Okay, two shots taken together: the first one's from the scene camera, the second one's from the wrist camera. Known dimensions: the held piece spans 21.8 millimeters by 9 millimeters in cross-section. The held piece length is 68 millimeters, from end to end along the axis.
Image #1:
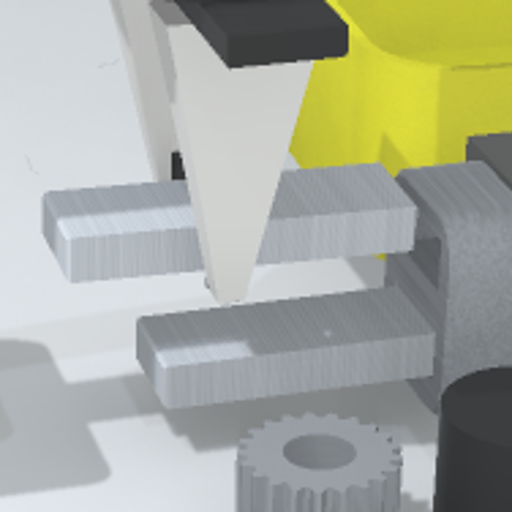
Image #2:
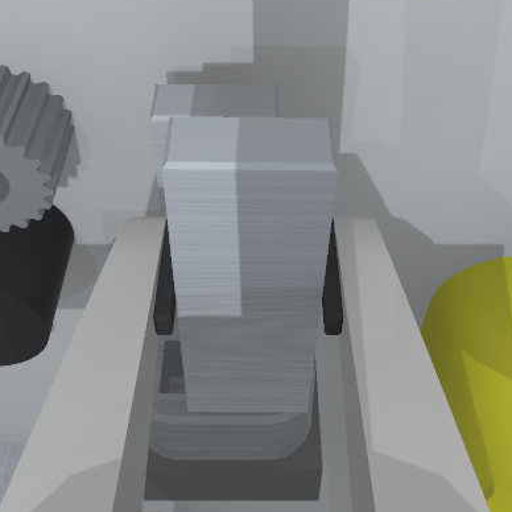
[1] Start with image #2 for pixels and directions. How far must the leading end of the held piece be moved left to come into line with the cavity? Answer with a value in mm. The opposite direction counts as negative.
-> +5.0
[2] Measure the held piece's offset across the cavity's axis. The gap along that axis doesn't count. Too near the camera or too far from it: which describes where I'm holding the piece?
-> Too near the camera.
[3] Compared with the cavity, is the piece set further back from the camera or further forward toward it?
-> Further forward
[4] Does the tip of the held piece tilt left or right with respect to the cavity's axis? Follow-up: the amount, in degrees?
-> 1° left
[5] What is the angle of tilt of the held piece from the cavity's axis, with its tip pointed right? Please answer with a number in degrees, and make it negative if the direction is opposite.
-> -1
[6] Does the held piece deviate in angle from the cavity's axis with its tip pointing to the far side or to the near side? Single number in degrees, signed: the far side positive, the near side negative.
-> +1
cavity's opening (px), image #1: (418, 241)
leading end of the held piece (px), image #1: (399, 205)
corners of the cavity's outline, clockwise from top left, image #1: (400, 193), (441, 241), (438, 291), (397, 241)
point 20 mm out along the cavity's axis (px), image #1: (319, 253)
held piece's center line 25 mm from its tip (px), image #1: (273, 217)
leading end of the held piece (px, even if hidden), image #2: (248, 388)
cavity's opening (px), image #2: (220, 366)
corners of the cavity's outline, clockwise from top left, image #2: (164, 340), (279, 340), (280, 393), (158, 393)
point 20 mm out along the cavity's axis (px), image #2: (217, 309)
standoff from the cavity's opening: 2.3 mm
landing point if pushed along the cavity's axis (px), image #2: (248, 394)
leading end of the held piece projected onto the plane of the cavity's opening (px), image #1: (410, 204)
